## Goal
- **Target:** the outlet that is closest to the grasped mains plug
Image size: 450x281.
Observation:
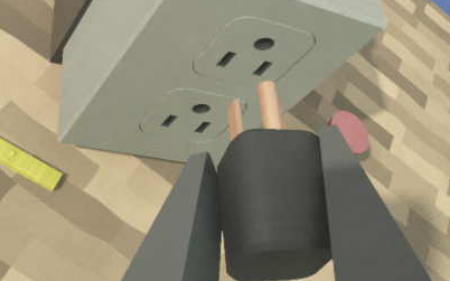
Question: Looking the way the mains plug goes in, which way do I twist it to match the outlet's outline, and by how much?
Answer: Clockwise, 15°
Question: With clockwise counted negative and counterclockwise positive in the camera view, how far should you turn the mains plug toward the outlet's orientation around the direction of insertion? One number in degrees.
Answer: -15°
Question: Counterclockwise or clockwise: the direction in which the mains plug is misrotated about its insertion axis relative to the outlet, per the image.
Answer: counterclockwise
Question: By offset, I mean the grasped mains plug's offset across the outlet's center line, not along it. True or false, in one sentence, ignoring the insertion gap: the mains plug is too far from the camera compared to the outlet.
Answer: False, it is not too far from the camera.
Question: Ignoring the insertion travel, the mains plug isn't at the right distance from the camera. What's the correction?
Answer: Move it farther from the camera.
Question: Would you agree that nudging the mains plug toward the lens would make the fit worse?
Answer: Yes
